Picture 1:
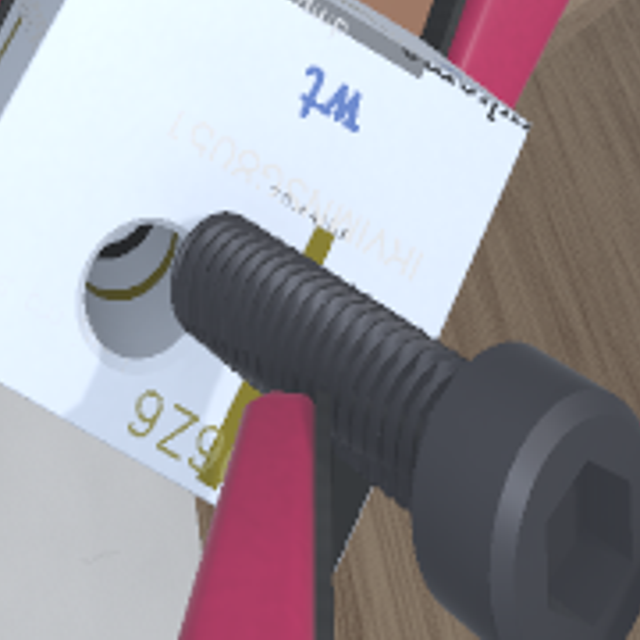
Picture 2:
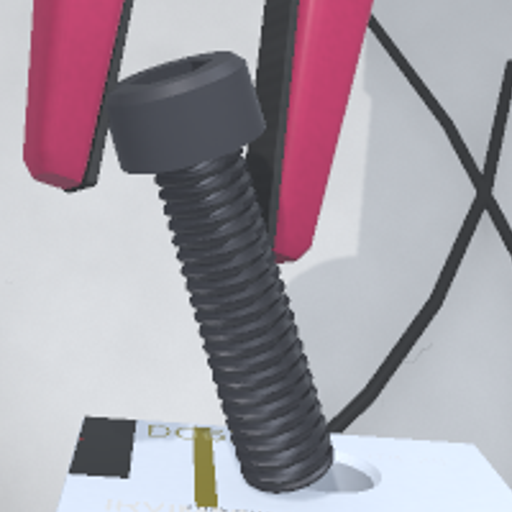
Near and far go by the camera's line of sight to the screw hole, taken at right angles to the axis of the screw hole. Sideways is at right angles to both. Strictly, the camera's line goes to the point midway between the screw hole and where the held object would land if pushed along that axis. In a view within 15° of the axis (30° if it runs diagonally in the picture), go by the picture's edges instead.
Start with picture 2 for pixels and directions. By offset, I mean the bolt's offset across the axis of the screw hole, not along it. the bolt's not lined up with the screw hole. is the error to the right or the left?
to the left

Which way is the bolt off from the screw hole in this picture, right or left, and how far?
Left, 2.7 mm

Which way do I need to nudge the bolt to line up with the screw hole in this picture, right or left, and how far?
Right, 2.7 mm

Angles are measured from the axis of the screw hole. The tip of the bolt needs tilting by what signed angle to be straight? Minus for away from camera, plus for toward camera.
+13°

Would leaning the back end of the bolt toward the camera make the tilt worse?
Yes

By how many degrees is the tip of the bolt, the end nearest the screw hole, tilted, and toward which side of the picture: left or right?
17° to the right

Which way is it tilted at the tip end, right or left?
right

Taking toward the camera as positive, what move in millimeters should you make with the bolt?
-4.1 mm
